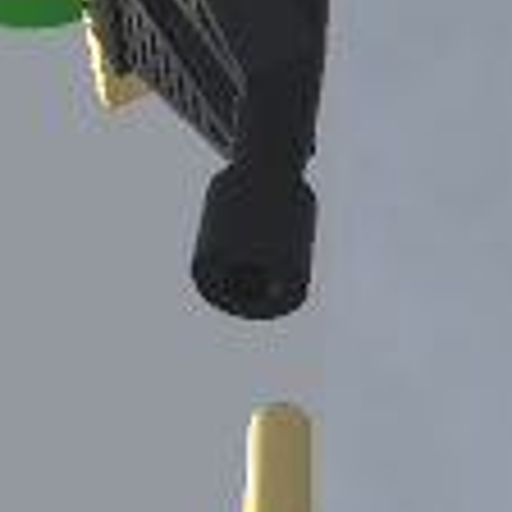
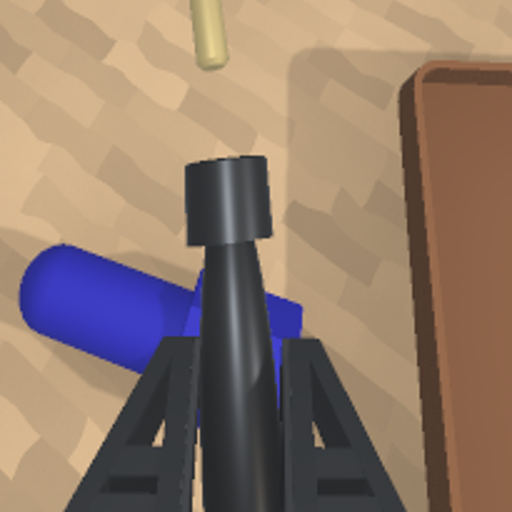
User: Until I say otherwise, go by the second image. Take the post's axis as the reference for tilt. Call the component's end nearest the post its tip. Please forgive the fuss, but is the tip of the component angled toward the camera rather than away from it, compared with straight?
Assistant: Yes
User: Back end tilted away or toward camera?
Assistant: away
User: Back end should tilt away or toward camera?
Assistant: toward
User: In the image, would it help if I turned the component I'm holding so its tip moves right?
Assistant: No
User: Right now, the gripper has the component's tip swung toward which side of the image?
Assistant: Right
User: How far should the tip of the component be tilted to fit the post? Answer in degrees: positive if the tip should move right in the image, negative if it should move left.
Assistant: -5°
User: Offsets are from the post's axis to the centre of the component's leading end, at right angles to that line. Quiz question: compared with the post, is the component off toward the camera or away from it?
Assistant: Toward it
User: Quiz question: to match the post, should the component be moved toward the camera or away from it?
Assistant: Away from it
